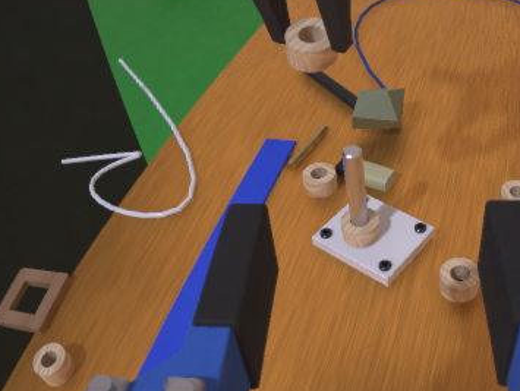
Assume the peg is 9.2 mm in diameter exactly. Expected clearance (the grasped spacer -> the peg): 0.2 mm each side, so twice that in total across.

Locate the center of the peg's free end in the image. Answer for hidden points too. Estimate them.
(351, 150)
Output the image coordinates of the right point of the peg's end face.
(359, 149)
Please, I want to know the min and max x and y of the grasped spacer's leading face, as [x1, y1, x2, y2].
[287, 38, 337, 73]
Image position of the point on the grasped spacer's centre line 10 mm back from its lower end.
(311, 35)
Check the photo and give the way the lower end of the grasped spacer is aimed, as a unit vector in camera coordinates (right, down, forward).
[-0.05, 0.47, 0.88]
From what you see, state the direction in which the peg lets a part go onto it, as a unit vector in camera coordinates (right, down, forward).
[0.05, 0.68, 0.73]
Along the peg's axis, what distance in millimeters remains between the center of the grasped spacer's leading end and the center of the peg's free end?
54.2 mm
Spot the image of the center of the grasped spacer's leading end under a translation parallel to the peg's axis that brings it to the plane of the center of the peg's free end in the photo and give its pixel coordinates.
(328, 163)
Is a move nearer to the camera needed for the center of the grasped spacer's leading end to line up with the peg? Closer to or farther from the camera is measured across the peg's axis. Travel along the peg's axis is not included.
No
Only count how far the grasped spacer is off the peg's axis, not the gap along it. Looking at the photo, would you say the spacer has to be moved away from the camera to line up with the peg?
Yes
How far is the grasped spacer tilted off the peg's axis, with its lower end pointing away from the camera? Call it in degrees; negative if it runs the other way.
16
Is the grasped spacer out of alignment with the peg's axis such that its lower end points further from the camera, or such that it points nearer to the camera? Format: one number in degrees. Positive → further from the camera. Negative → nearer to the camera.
16
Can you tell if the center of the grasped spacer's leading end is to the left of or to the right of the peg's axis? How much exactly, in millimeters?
11.0 mm left
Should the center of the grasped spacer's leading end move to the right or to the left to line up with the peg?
Right
